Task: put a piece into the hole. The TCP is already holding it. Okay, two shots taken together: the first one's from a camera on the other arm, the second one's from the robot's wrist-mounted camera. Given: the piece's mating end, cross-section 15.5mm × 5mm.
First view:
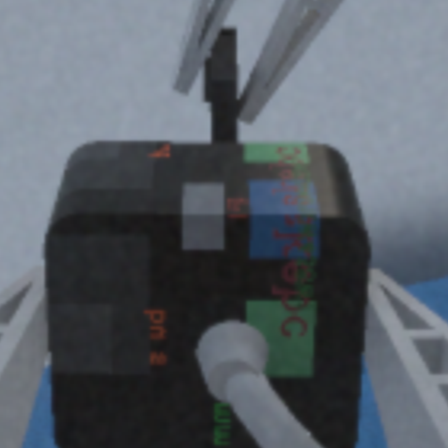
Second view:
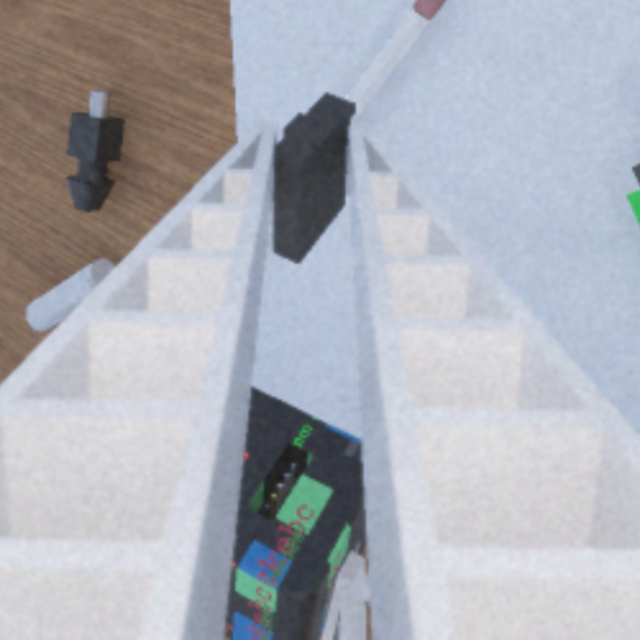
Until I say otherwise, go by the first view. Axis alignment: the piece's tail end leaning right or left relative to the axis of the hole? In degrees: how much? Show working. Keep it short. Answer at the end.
Leading end at (224, 117)
20 mm back along its center line: (223, 68)
If it were straight, that would be at (223, 81)
The difference has a component of 1.3 px right
At about 4.97 px/mm, that's 1.3 / 4.97 = 0.3 mm
Its tail end leans asin(0.3 / 20) = 1° that way, so its leading end points left
Final answer: 1° right

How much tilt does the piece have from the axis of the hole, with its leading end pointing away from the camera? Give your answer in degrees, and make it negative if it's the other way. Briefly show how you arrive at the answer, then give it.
Leading end at (224, 117)
20 mm back along its center line: (223, 68)
If it were straight, that would be at (223, 81)
The difference has a component of 13.5 px closer to the camera
At about 4.7 px/mm, that's 13.5 / 4.7 = 2.9 mm
Its tail end leans asin(2.9 / 20) = 8° that way, so its leading end points farther from the camera
Final answer: 8

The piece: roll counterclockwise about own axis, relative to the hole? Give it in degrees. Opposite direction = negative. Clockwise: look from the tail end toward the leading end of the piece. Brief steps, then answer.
Across its leading end, its midline runs from (210, 118) to (237, 117)
Matched to the hole, that would run from (210, 117) to (237, 118)
So it's rolled about 2° clockwise
Final answer: -2

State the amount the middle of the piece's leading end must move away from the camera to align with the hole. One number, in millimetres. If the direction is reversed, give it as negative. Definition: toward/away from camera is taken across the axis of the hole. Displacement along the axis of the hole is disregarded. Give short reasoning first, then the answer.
The first view: leading end at (224, 117), hole at (229, 263)
The second view: leading end at (310, 228), hole at (281, 480)
Let g be the gap along the axis, d the offset away from the first view's camera, and s the offset to the right in the first view
s ≈ -0.3 mm
In the first view it looks 26.8 mm out along the axis: 0.48 g - 0.88 d = 26.8
In the second view it looks 36.9 mm out along the axis: 0.6 g + 0.71 d - 0.36 s = 36.9
Solving: g = 59.2 mm, d = 1.8 mm
Final answer: -1.8

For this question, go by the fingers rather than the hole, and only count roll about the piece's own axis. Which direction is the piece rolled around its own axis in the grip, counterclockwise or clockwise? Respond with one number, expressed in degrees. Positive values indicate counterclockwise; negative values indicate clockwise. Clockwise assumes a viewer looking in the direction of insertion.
-29
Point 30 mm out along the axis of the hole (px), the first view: (227, 173)
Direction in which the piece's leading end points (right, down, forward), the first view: [-0.02, 0.50, -0.86]
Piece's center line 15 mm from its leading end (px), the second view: (312, 160)
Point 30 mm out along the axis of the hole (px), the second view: (292, 365)
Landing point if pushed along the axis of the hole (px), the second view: (285, 472)
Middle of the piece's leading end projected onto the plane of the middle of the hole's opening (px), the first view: (228, 274)

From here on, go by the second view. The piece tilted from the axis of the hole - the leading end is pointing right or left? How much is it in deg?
3° right

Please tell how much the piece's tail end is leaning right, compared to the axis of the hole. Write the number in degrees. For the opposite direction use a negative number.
-3
